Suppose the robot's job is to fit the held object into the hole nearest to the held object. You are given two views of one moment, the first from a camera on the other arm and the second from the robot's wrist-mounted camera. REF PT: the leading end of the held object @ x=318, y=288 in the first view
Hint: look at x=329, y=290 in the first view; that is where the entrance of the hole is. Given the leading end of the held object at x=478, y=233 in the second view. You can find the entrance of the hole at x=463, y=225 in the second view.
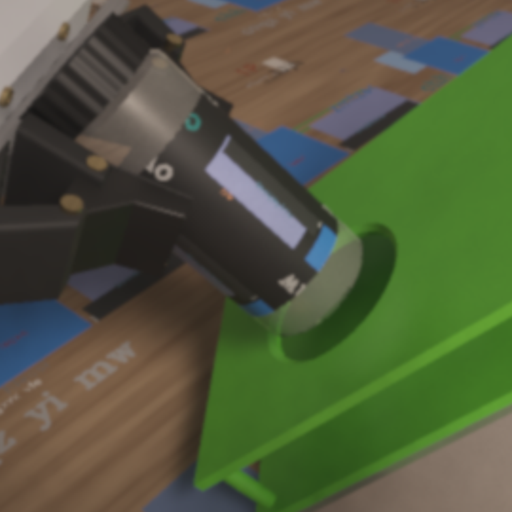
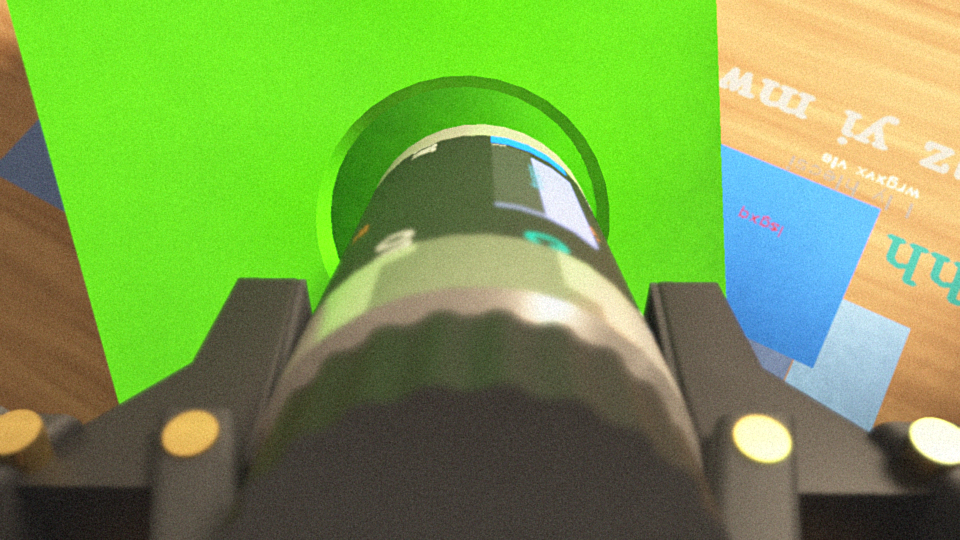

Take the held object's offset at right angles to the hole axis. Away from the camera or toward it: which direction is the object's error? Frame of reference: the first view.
Toward the camera.
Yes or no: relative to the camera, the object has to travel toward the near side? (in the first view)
No
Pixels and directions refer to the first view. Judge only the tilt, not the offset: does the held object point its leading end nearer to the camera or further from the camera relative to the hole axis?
Nearer
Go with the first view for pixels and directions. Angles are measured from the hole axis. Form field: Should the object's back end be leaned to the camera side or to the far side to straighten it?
The back end should be leaned 2.2° to the camera side.
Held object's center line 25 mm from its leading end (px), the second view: x=478, y=283
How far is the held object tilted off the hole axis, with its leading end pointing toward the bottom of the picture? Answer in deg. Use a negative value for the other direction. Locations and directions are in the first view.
0.5
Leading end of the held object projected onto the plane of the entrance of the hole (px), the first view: x=327, y=296
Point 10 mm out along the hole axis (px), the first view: x=306, y=270
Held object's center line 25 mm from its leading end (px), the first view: x=256, y=233
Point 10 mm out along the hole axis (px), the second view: x=464, y=241
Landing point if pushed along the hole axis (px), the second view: x=477, y=226
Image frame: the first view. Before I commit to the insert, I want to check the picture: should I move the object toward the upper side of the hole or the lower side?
Move it toward the upper side in the picture.
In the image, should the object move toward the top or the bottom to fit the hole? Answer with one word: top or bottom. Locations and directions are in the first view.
top
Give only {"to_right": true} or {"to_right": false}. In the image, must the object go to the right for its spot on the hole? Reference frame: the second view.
{"to_right": false}
